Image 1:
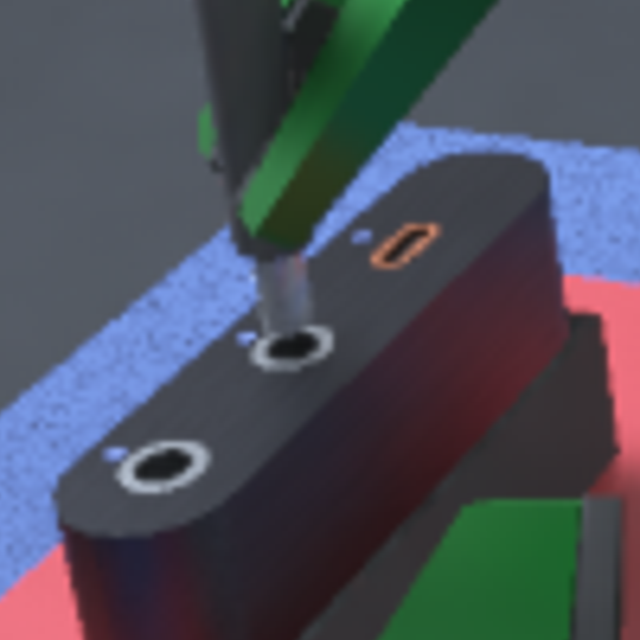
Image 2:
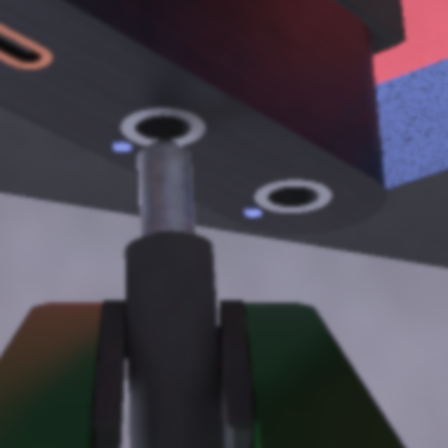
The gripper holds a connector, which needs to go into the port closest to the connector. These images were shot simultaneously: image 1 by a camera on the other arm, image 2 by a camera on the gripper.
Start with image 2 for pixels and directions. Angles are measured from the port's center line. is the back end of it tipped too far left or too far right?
right
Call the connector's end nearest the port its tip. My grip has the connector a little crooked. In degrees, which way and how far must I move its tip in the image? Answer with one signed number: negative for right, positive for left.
-2.6°
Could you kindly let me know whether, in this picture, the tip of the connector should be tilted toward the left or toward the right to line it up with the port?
The tip should be tilted toward the right.
